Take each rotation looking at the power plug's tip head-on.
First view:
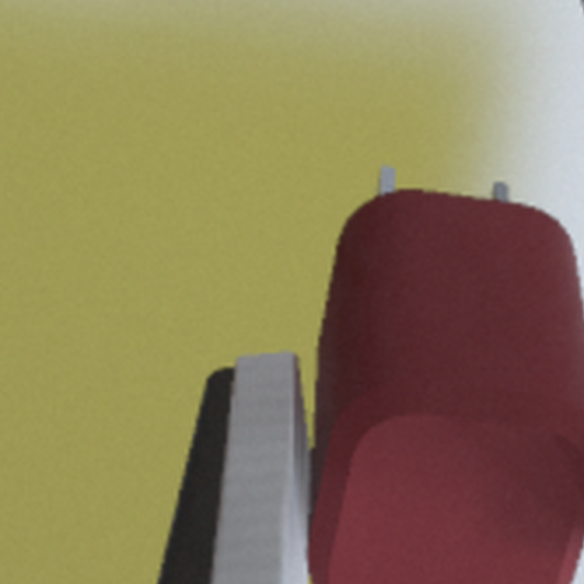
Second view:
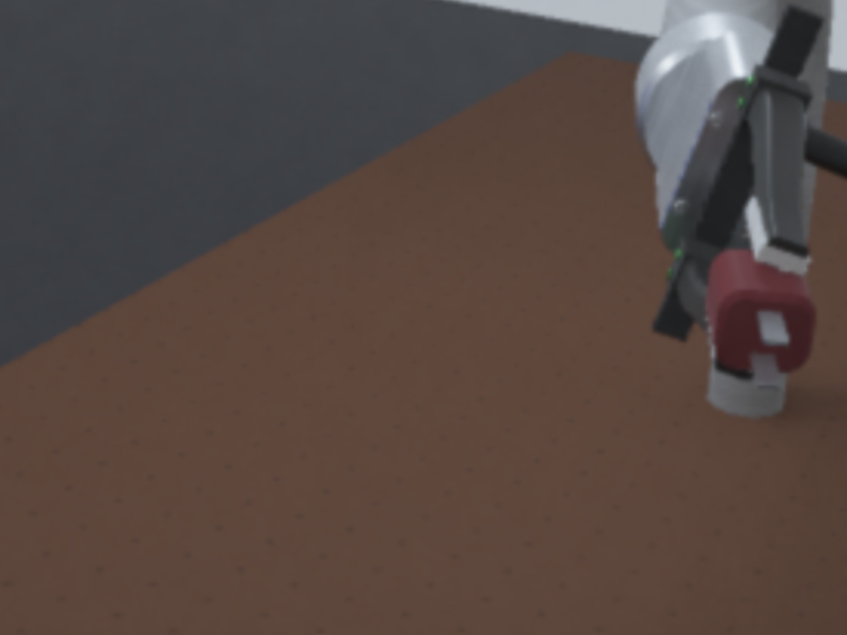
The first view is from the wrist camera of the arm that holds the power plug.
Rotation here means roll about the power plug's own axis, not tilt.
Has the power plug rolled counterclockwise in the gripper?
yes
